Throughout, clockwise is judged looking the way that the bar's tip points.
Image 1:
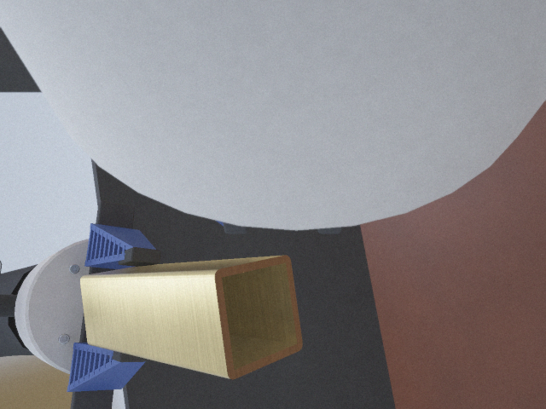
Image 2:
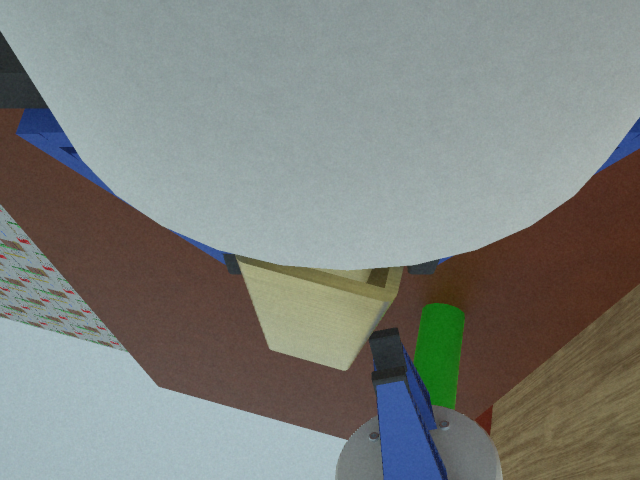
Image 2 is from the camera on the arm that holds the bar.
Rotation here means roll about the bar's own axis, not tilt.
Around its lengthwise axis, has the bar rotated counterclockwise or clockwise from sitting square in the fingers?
Clockwise

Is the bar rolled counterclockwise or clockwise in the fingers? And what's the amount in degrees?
15 deg clockwise
